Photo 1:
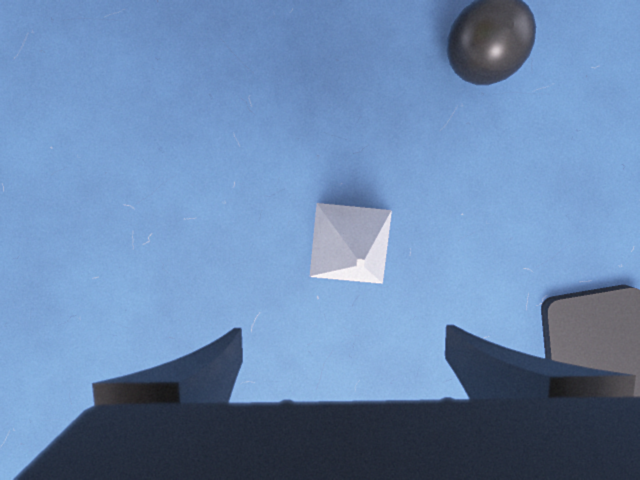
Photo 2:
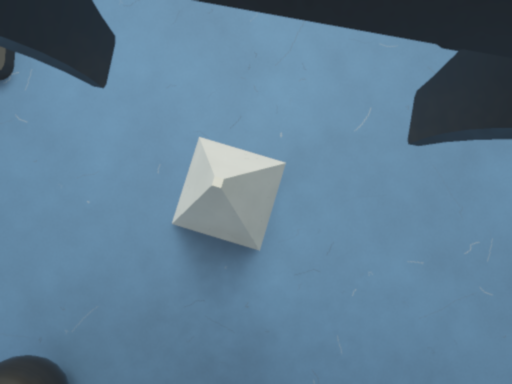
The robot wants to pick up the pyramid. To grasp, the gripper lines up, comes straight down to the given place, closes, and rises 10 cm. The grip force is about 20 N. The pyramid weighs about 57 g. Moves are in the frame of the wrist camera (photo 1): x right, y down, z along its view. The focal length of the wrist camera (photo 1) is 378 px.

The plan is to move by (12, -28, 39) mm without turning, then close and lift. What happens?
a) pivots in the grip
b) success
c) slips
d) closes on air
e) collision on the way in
d
